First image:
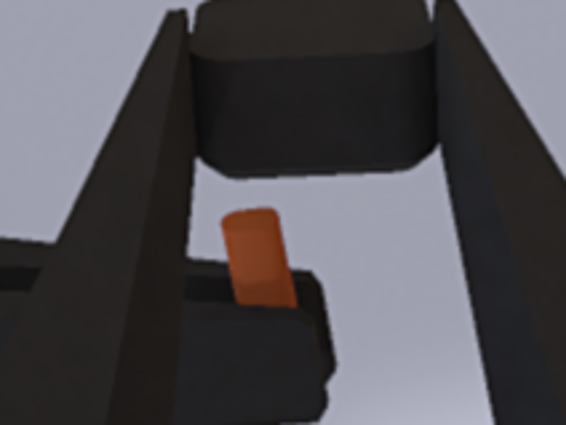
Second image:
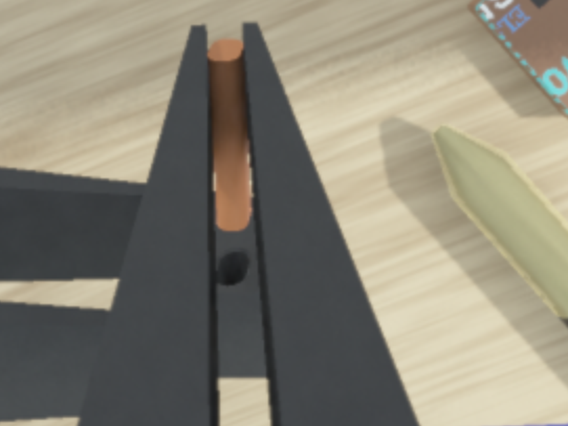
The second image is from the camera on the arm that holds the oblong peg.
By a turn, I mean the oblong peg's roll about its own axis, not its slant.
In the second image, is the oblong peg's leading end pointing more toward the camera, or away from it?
Away
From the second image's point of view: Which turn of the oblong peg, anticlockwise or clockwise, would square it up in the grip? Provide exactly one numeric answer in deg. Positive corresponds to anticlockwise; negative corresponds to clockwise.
11
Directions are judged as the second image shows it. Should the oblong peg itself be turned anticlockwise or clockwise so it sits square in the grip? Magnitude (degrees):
11 deg anticlockwise
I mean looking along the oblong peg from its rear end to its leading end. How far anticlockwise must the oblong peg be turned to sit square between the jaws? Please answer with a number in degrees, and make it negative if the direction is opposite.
11
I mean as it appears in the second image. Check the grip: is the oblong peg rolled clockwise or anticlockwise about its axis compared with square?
Clockwise
